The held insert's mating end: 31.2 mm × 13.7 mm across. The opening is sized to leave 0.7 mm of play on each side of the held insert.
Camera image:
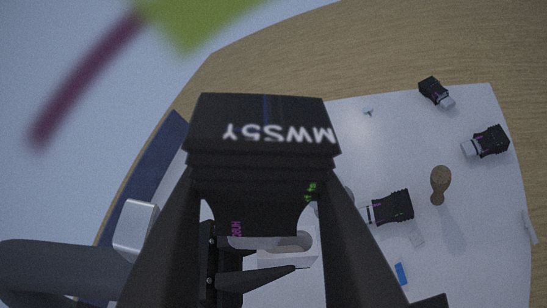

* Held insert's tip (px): (253, 239)
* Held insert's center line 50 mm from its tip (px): (256, 193)
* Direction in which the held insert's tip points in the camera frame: [-0.10, 0.69, 0.71]
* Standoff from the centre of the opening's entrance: 6 mm

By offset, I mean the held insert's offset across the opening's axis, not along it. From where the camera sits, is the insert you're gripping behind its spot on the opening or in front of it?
In front

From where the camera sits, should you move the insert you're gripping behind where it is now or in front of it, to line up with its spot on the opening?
Behind

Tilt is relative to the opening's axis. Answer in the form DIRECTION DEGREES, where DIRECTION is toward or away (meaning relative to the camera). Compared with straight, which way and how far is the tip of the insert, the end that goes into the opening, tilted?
toward 3

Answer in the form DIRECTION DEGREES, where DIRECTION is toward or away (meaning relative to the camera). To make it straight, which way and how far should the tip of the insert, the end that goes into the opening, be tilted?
away 3

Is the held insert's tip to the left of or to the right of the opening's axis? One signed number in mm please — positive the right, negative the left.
-21

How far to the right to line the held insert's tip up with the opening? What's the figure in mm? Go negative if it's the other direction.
+21

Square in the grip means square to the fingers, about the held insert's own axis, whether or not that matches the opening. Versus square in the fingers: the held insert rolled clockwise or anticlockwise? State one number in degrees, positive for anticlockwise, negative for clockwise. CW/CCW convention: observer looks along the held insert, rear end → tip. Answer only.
0

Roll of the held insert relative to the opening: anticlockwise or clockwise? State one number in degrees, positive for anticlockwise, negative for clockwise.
0

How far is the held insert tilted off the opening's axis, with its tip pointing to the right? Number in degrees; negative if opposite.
-3

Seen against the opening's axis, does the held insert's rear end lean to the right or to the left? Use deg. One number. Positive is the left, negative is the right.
-3
